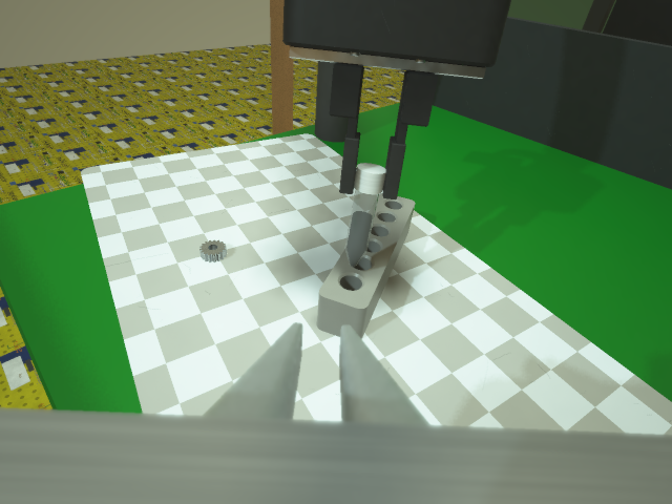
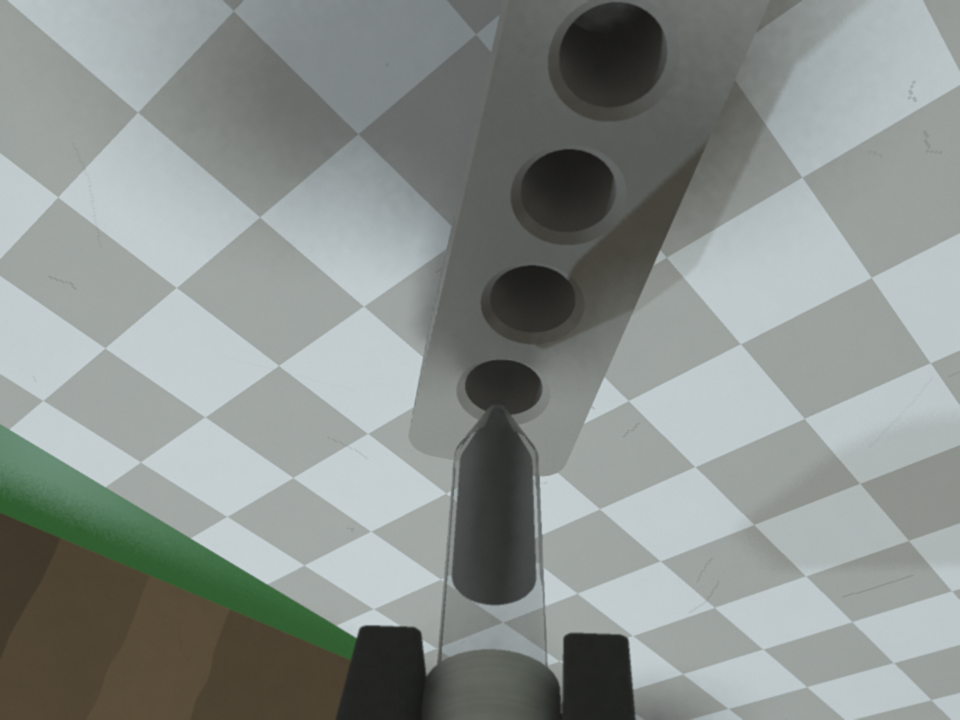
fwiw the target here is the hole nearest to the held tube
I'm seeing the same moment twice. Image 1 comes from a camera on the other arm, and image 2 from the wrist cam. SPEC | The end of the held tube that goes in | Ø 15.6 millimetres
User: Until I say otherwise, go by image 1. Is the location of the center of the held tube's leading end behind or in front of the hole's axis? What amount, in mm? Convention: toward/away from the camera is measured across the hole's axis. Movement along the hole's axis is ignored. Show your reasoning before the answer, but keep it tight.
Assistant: Image 1: tip at [352, 266], hole at [351, 281]
Image 2: tip at [497, 412], hole at [503, 393]
Let g be the gap along the axis, d the offset away from image 1's camera, and s the offset to the right in image 1
s ≈ -0.5 mm
In image 1 it looks 10.9 mm out along the axis: 0.75 g + 0.67 d = 10.9
In image 2 it looks 3.7 mm out along the axis: 0.7 g - 0.71 d - 0.05 s = 3.7
Solving: g = 10.2 mm, d = 4.9 mm
Answer: Behind, 4.9 mm
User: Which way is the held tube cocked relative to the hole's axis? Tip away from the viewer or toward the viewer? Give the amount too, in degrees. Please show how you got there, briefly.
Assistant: Tip at [352, 266]
50 mm back along its center line: [365, 203]
If it were straight, that would be at [360, 206]
The difference has a component of 4.6 px away from the viewer
At about 0.79 px/mm, that's 4.6 / 0.79 = 5.8 mm
Its rear end leans asin(5.8 / 50) = 7° that way, so its tip points toward the viewer
Answer: Toward, 7°
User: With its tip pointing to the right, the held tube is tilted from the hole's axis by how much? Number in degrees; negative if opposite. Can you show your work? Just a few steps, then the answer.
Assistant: Tip at [352, 266]
50 mm back along its center line: [365, 203]
If it were straight, that would be at [360, 206]
The difference has a component of 3.9 px to the right
At about 1.54 px/mm, that's 3.9 / 1.54 = 2.5 mm
Its rear end leans asin(2.5 / 50) = 3° that way, so its tip points to the left
Answer: -3
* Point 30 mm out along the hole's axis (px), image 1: [355, 248]
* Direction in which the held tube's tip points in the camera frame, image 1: [-0.14, 0.84, 0.52]
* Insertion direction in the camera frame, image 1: [-0.08, 0.79, 0.61]
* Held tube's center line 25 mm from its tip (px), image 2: [495, 504]
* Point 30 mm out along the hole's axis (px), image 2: [494, 509]
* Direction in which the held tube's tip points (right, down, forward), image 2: [0.03, -0.57, 0.82]
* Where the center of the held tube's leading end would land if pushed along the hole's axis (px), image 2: [500, 376]
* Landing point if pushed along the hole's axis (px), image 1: [351, 276]
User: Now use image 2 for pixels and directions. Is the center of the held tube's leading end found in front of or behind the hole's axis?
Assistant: In front
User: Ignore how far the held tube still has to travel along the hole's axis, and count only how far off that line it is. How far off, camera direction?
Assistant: 4.9 mm too close to the camera.
